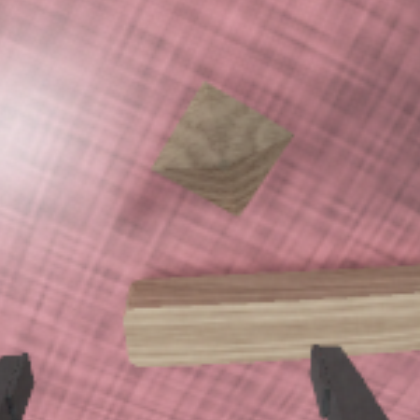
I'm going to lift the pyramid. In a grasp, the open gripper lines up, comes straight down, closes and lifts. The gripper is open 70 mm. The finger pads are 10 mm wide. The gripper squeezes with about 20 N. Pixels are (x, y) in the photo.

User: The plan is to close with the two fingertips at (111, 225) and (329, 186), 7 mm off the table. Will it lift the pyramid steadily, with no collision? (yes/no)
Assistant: no
